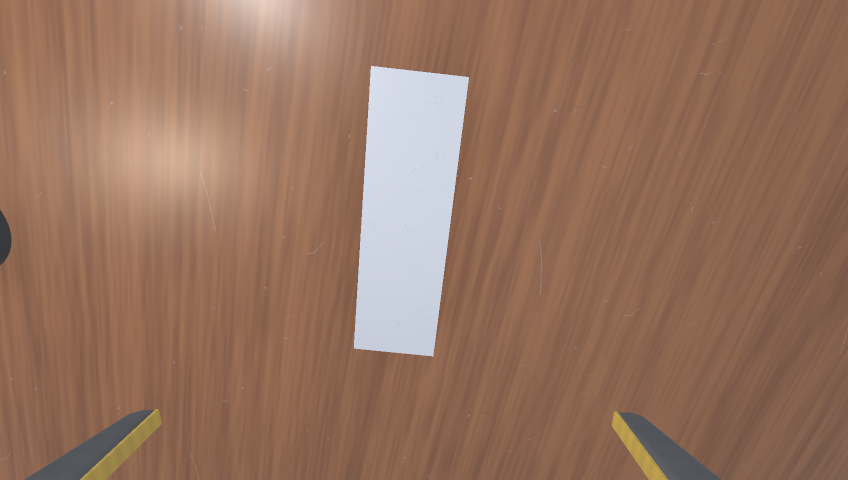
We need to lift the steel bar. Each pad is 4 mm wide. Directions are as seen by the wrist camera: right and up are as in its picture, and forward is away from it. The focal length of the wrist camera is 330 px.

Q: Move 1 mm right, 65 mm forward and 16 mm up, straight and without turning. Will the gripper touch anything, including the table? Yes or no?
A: No
